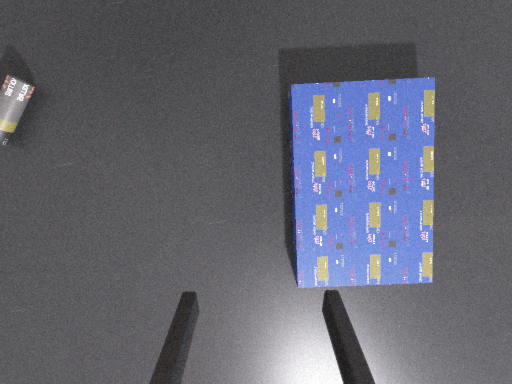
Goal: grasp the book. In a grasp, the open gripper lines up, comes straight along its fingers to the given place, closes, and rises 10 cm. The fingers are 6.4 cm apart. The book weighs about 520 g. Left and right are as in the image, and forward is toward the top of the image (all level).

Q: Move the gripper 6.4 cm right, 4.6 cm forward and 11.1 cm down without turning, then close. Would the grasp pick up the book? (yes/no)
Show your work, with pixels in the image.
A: Open fingertips: (291, 194) and (357, 193)
Their height above the table: 3.1 cm
Way in: clear.
Between the pads: nothing. They close 0.7 cm short of it.
Answer: no

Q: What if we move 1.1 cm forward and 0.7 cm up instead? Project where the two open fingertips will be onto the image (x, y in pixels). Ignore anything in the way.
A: (194, 285) and (326, 284)

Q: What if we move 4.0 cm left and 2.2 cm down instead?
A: (142, 280) and (246, 279)

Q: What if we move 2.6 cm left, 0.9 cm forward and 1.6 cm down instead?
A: (161, 269) and (270, 268)

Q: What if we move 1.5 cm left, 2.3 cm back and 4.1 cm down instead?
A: (193, 300) and (284, 299)
